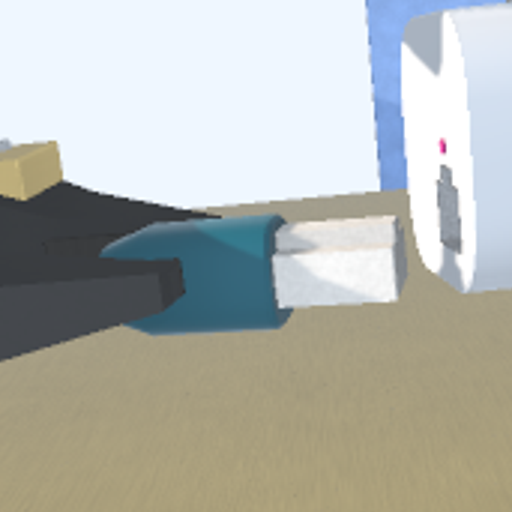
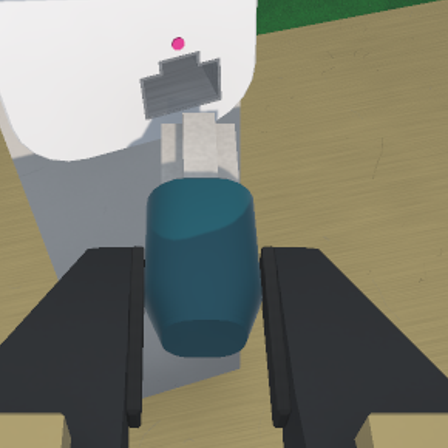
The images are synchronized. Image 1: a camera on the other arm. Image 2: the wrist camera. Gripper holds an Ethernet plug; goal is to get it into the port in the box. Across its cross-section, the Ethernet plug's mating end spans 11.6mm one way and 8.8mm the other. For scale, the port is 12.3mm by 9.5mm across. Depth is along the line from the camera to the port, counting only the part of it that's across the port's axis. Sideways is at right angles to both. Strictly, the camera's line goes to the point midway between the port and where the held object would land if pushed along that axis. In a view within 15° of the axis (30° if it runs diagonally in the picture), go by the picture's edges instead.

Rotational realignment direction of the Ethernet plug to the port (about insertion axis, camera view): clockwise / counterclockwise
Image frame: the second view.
counterclockwise

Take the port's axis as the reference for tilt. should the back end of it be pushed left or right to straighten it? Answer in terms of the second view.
right

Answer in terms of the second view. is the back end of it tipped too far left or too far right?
left

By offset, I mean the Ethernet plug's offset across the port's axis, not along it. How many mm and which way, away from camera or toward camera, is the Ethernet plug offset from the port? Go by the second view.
5 mm away from the camera.
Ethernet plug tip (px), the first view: [401, 262]
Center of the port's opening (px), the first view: [449, 216]
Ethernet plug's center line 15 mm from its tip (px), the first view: [282, 270]
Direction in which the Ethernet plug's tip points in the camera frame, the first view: [0.95, -0.06, -0.31]
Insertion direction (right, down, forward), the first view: [0.99, -0.10, -0.04]
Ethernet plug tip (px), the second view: [197, 138]
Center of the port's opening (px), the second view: [181, 89]
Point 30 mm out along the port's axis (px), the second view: [245, 221]
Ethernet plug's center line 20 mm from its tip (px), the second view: [200, 233]
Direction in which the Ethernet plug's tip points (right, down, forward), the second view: [0.00, -0.83, 0.55]
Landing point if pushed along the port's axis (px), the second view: [185, 113]
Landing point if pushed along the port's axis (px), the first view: [452, 257]
